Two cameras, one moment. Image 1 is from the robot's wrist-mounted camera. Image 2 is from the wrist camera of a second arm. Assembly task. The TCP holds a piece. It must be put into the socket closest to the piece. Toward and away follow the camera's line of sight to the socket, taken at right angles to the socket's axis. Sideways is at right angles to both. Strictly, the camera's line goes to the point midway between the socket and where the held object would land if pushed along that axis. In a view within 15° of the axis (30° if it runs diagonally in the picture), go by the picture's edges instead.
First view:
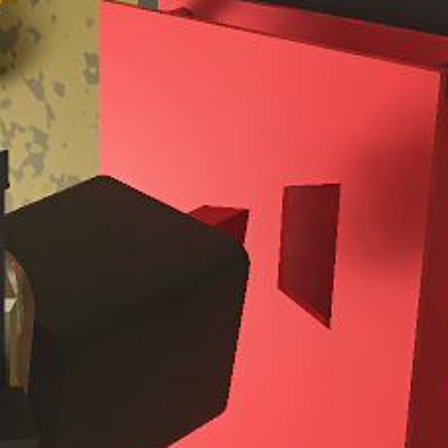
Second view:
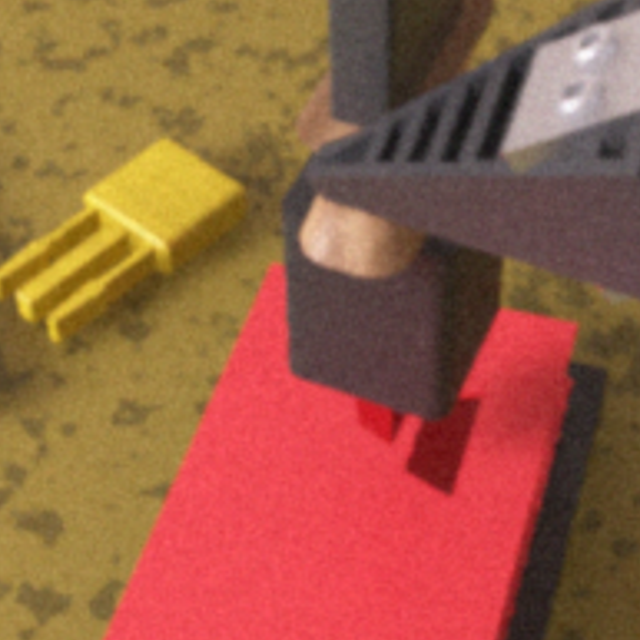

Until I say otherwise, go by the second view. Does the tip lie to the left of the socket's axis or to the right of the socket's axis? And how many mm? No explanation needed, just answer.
left, 7.9 mm
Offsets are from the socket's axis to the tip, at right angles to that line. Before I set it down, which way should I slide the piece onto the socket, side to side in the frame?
Right
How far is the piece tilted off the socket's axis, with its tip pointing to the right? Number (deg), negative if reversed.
-1
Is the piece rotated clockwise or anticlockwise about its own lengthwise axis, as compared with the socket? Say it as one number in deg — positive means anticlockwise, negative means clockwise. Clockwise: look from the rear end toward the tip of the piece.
-6
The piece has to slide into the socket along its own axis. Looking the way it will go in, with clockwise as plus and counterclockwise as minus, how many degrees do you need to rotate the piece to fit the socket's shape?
-6°
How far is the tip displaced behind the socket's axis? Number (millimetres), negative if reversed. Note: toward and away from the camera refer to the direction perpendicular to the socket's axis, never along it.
0.4
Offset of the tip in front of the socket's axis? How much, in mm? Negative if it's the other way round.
-0.4
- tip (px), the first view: (220, 259)
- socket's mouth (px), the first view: (307, 247)
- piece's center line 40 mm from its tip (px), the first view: (31, 355)
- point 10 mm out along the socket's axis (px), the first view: (267, 268)
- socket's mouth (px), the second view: (442, 437)
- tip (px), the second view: (394, 396)
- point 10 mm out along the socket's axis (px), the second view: (443, 398)
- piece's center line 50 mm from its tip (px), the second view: (397, 171)
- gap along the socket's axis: 9.8 mm
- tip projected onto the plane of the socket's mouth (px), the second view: (394, 434)
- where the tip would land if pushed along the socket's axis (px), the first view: (260, 239)
